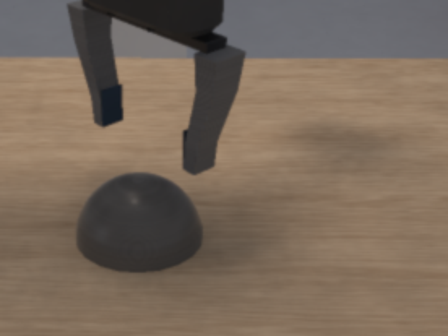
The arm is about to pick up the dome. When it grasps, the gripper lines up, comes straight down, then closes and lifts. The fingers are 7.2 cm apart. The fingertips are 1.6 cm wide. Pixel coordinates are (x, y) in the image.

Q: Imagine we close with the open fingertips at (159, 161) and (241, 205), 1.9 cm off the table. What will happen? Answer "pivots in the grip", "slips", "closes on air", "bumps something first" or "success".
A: closes on air
